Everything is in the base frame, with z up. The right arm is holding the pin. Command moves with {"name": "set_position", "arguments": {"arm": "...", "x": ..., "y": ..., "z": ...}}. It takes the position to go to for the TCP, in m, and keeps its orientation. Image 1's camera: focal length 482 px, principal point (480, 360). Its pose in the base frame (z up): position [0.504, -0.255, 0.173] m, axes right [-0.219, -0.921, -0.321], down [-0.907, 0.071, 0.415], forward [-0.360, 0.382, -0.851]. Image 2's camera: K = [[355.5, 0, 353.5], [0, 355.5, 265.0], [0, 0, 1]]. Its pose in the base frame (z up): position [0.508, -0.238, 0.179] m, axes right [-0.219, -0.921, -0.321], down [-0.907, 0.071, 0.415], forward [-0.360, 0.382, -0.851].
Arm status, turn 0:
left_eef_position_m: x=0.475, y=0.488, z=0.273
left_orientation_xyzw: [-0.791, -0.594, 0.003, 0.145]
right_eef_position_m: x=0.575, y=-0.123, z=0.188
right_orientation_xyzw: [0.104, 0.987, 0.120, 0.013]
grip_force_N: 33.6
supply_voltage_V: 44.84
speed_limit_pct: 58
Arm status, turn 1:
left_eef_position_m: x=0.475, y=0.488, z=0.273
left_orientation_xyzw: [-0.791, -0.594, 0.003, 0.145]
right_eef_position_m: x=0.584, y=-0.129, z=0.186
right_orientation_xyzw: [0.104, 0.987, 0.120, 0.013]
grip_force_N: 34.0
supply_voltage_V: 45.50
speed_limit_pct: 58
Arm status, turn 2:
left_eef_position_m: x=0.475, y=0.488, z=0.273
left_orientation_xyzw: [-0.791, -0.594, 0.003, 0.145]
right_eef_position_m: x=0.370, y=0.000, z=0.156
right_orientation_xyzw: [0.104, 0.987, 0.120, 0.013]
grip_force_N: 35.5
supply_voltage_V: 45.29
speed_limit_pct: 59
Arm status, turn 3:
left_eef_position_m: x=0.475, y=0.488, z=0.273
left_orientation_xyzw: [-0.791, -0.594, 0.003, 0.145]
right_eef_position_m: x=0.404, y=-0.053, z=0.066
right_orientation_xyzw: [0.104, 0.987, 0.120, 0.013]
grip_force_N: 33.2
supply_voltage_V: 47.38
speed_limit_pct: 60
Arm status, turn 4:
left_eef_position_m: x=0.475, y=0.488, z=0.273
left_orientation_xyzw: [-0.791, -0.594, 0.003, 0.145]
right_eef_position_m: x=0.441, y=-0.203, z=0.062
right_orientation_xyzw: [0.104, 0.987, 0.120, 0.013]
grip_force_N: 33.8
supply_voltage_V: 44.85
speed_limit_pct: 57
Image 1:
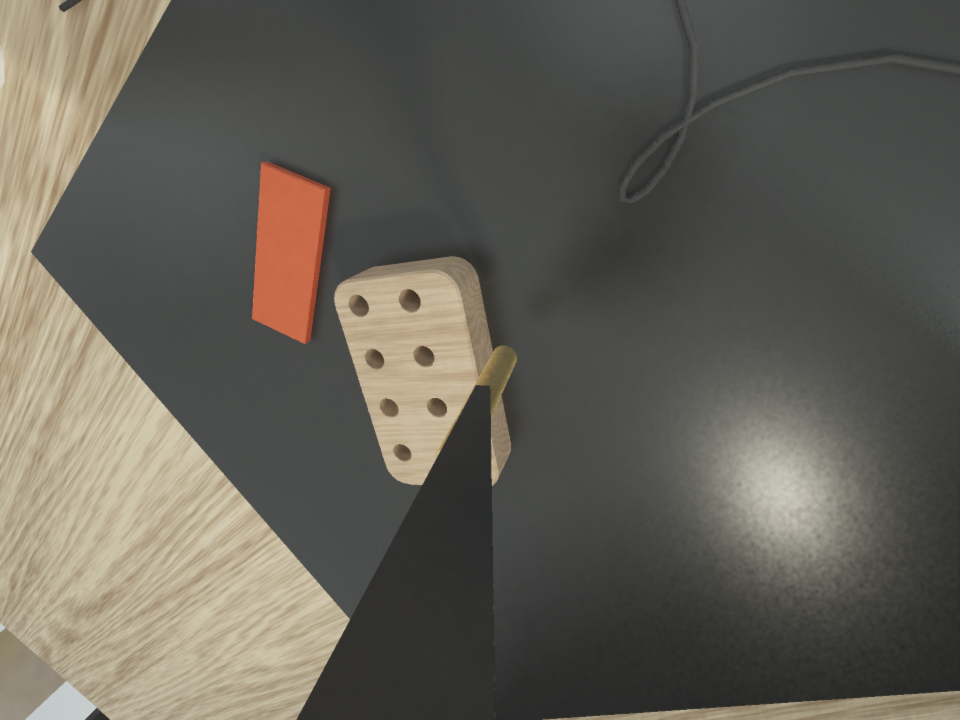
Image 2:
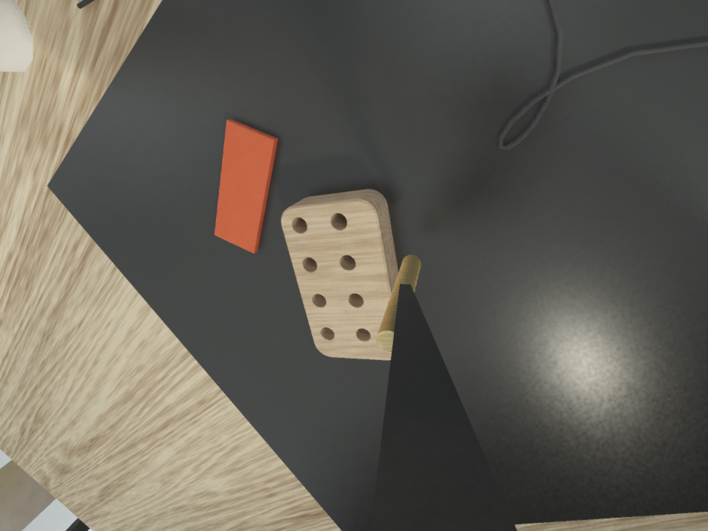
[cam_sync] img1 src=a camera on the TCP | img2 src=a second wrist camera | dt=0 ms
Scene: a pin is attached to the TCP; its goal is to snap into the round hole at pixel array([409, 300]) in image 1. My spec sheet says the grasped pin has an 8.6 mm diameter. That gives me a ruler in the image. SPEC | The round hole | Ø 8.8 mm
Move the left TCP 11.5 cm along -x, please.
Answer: {"name": "set_position", "arguments": {"arm": "left", "x": 0.360, "y": 0.488, "z": 0.273}}
